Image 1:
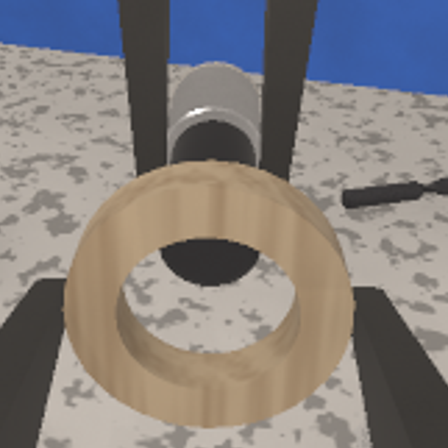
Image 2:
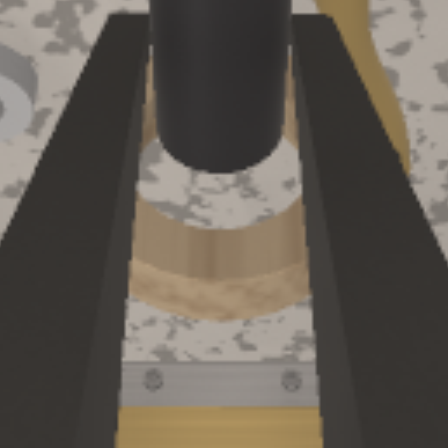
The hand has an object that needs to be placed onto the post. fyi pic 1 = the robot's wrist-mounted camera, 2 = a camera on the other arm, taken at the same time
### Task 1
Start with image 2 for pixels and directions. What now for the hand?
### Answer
It's lined up and straight, so guide it straight on.

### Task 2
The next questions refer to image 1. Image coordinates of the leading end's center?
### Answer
(209, 284)

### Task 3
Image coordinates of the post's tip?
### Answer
(209, 247)

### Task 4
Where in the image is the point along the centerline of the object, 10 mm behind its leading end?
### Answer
(208, 316)

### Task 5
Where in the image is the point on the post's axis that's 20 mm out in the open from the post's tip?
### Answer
(207, 309)

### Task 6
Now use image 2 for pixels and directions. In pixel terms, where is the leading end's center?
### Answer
(220, 146)

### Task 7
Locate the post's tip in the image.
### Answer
(219, 130)

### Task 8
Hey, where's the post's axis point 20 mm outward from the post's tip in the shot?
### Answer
(219, 208)

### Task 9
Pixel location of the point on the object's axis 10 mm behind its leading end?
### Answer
(220, 184)

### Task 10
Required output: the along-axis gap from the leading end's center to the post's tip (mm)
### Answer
7.8

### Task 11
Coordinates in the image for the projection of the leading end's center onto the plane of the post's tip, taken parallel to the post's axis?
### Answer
(220, 115)

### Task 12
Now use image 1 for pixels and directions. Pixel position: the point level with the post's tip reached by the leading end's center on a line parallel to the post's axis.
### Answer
(210, 261)

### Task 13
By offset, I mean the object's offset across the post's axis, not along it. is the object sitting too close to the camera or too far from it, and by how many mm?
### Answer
too far from the camera, 3.0 mm

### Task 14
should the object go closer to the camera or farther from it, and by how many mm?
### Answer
closer to the camera, 3.0 mm
